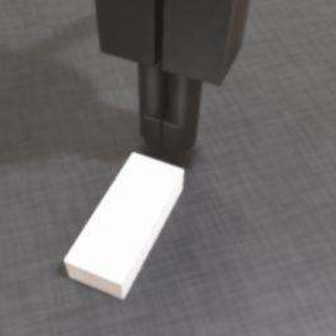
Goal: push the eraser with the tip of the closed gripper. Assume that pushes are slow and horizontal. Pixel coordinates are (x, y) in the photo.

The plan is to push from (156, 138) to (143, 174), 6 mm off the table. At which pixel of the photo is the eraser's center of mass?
(128, 221)

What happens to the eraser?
It slides along with almost no turn.
